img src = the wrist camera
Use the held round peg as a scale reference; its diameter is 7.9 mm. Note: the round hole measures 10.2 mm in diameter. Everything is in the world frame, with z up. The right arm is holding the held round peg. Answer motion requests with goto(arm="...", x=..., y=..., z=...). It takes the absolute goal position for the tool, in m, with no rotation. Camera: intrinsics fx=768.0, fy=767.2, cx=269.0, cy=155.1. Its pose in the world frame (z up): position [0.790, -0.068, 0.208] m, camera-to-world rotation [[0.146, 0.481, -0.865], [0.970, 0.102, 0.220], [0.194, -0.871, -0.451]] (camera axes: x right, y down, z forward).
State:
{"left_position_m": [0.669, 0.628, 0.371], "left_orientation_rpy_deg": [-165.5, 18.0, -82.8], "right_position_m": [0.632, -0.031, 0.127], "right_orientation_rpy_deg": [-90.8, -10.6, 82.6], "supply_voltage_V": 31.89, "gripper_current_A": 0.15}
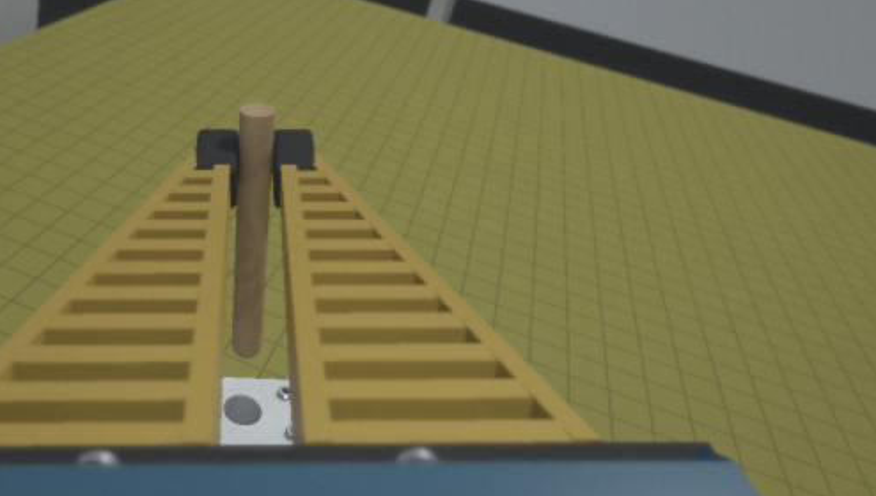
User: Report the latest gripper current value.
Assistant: 0.15 A
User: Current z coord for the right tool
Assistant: 0.127
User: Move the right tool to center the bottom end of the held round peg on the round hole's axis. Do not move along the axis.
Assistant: goto(arm="right", x=0.638, y=-0.030, z=0.127)
